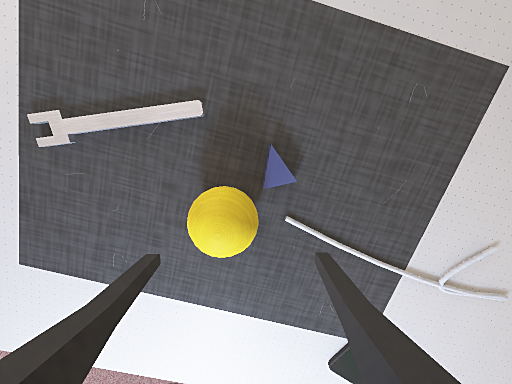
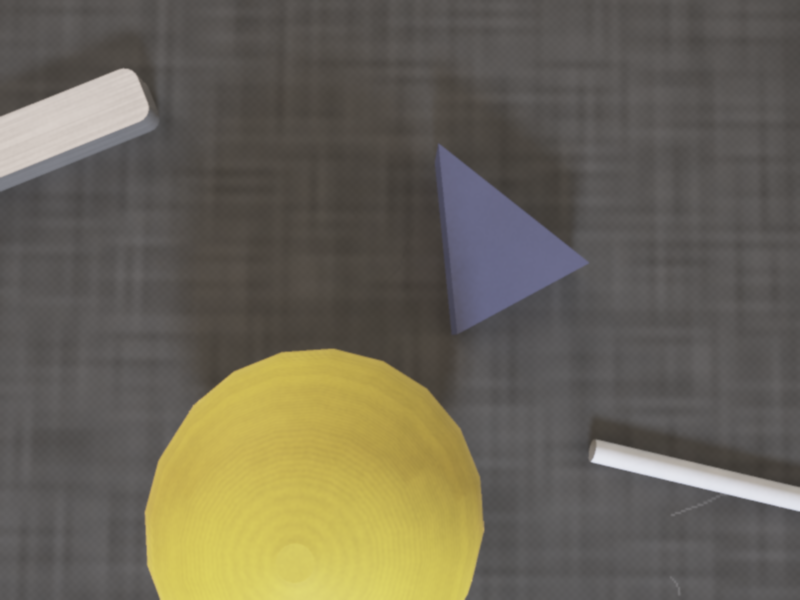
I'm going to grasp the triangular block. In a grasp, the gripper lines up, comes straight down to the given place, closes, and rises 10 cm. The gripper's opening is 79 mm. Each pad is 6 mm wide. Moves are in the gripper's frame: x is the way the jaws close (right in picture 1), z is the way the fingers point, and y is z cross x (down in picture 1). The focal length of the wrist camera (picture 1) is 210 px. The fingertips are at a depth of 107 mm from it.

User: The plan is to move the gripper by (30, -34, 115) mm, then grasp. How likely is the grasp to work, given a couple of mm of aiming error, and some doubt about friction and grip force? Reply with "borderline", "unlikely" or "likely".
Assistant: unlikely
